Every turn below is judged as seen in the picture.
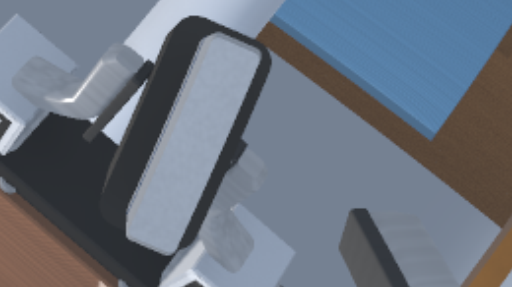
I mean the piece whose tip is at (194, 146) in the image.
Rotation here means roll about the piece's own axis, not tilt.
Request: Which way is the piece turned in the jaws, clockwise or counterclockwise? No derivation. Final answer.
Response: counterclockwise
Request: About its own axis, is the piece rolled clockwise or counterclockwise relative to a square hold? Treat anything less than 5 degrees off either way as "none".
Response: counterclockwise
